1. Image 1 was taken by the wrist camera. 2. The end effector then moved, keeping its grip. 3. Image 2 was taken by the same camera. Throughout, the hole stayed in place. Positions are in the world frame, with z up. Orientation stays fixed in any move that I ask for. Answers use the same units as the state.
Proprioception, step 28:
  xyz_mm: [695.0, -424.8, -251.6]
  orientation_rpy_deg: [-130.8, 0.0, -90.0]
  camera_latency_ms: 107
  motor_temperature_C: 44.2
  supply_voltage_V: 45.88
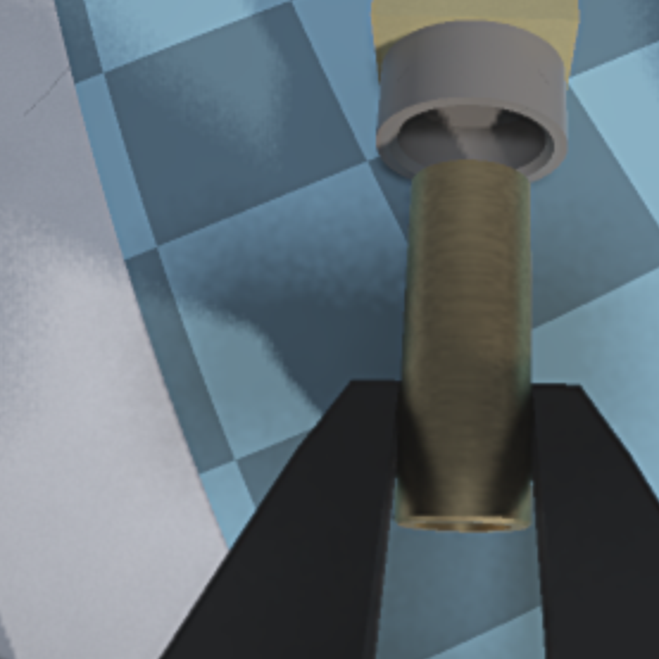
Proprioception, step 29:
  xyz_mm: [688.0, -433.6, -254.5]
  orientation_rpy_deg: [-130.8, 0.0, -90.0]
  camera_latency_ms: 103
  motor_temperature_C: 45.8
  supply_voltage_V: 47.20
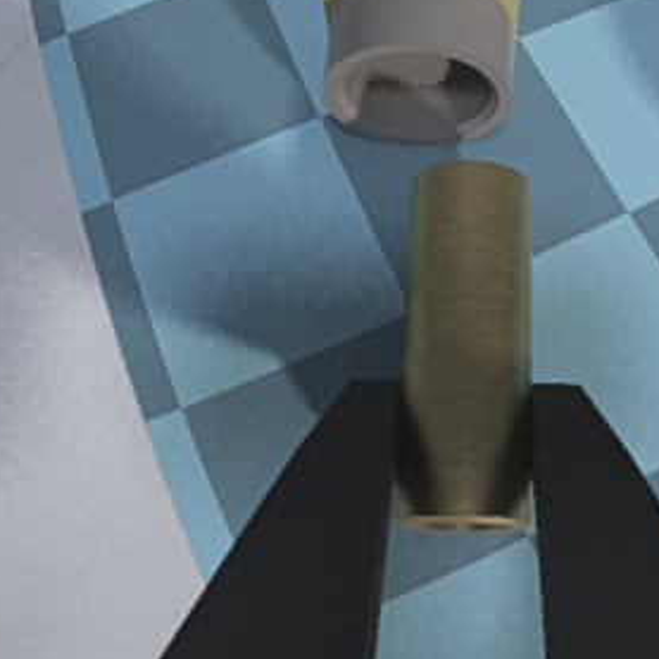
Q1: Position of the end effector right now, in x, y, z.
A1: [688.0, -433.6, -254.5]

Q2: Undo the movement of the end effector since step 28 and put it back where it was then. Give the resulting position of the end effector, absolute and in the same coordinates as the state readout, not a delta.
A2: [695.0, -424.8, -251.6]
